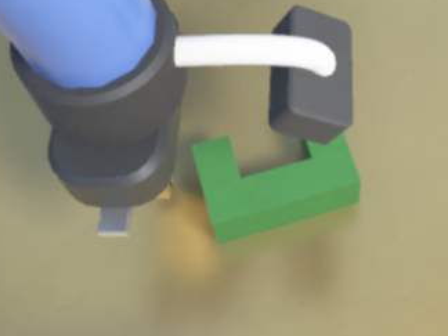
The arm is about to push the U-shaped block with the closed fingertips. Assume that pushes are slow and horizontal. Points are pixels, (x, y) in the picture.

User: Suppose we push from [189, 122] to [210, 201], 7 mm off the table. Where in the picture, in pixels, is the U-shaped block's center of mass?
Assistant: [278, 181]

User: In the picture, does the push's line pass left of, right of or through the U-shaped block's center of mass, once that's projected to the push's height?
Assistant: Left of it

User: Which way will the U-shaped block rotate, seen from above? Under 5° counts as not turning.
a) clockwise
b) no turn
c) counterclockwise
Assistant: c
